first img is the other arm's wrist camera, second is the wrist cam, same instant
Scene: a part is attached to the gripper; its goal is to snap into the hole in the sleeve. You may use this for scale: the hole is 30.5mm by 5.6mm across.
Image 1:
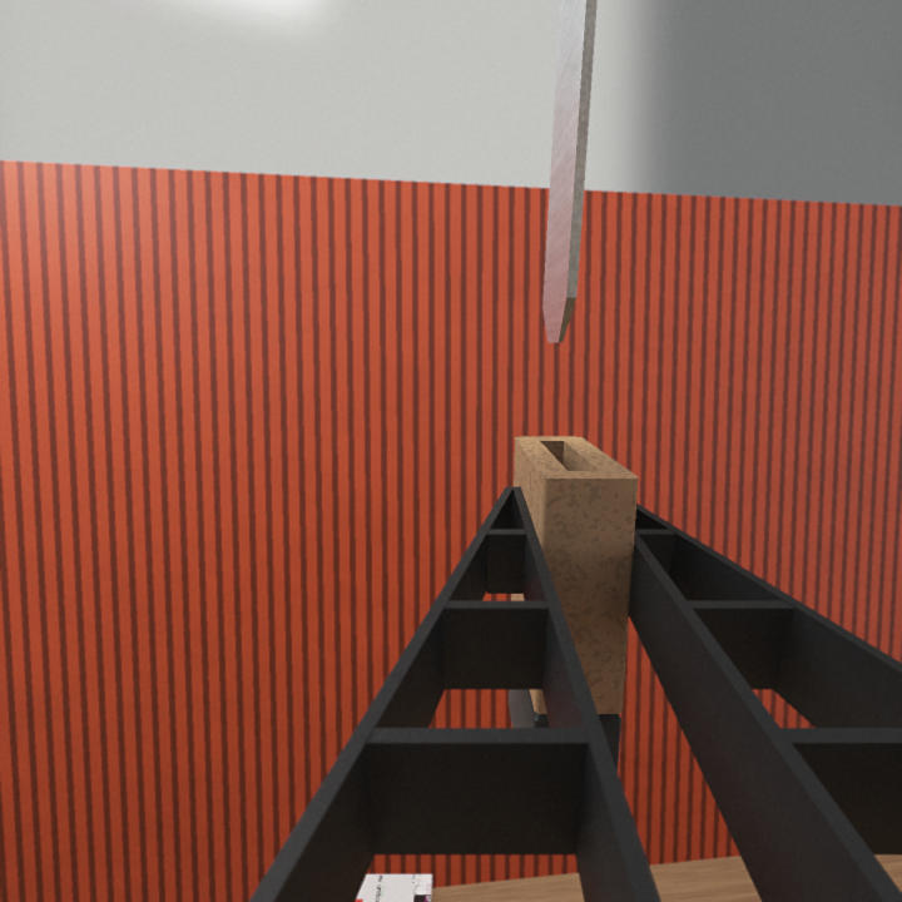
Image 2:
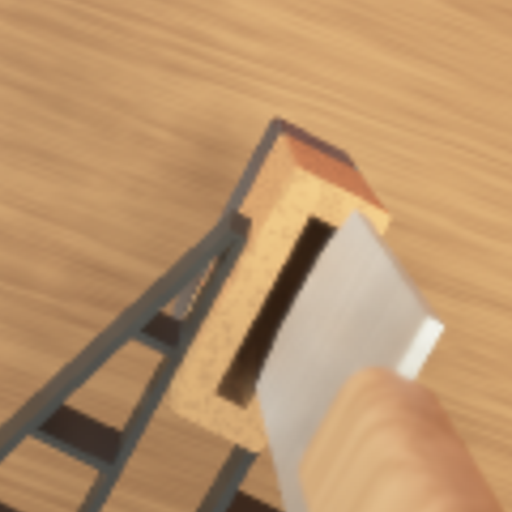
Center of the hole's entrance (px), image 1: (565, 453)
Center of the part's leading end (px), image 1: (555, 342)
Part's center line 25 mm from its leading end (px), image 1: (563, 215)
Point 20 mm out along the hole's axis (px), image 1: (569, 353)
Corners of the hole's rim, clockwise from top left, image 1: (539, 440), (563, 440), (600, 471), (568, 471)
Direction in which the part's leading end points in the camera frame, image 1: [-0.03, 0.98, 0.19]
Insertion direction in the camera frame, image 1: [0.00, 0.98, 0.19]
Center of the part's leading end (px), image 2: (305, 289)
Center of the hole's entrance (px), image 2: (277, 313)
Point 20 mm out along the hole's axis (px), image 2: (284, 344)
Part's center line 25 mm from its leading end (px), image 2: (322, 331)
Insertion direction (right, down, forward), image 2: [0.05, -0.31, 0.95]
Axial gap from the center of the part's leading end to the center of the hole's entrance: 22.1 mm
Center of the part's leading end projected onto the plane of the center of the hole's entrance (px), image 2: (296, 260)
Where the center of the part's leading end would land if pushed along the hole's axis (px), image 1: (551, 446)

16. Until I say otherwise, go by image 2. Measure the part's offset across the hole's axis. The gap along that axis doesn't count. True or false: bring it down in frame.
True

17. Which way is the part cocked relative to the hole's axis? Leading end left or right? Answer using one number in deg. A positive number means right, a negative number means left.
-1

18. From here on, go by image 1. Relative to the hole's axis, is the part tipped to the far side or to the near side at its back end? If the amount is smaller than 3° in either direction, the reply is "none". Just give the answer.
none
